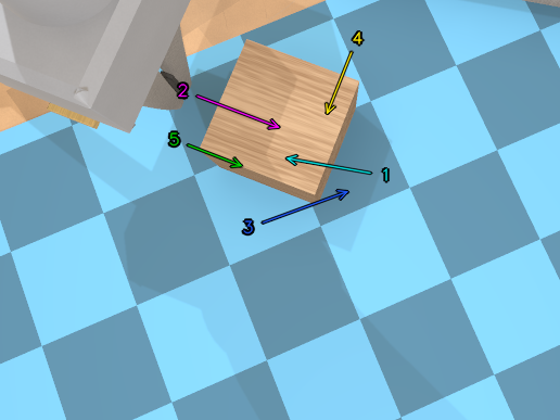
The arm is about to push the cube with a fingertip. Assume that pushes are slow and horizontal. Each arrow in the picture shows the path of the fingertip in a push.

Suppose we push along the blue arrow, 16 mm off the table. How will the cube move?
It slides, and turns counterclockwise by about 30° (seen from above).
